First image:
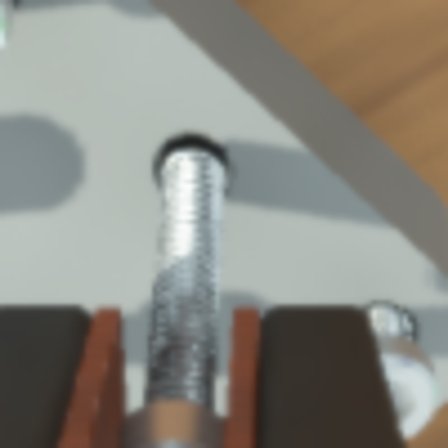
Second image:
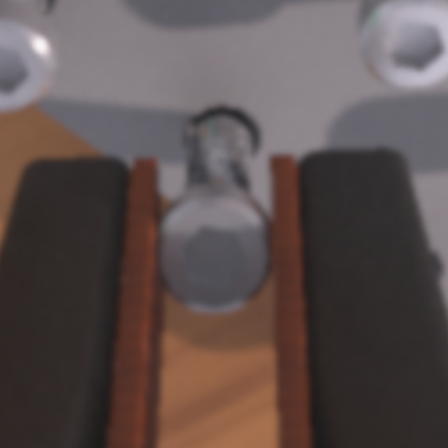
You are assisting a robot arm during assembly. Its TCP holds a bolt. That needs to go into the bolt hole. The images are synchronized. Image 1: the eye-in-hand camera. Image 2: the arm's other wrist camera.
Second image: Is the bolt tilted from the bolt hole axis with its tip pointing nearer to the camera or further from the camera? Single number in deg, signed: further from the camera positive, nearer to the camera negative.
+20
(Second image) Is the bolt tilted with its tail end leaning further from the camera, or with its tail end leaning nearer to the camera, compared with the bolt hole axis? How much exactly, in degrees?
nearer, 20°
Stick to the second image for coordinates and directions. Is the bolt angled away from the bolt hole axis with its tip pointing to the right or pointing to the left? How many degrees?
right, 1°
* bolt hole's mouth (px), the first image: (193, 170)
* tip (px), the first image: (194, 173)
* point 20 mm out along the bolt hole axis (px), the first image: (180, 254)
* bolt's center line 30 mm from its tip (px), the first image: (178, 419)
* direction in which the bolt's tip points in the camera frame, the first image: [-0.01, -0.80, 0.60]
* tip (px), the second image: (221, 145)
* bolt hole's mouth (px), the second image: (222, 138)
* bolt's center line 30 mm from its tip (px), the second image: (215, 233)
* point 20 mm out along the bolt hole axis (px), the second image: (221, 265)
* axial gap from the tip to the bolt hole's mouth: 0.1 cm
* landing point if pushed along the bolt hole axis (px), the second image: (221, 139)
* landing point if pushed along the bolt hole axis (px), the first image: (194, 169)
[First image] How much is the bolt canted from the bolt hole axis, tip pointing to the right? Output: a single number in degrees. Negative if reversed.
-4
